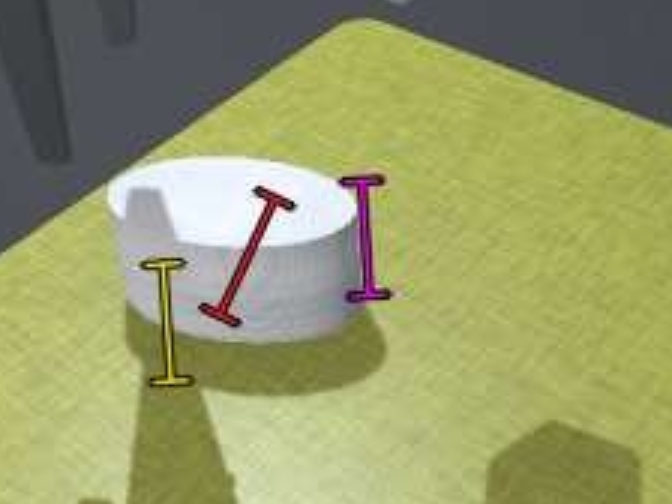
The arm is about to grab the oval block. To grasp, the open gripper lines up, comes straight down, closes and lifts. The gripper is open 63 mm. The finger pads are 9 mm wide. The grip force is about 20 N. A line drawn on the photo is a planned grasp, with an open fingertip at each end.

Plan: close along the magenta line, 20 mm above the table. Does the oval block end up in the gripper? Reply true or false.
false
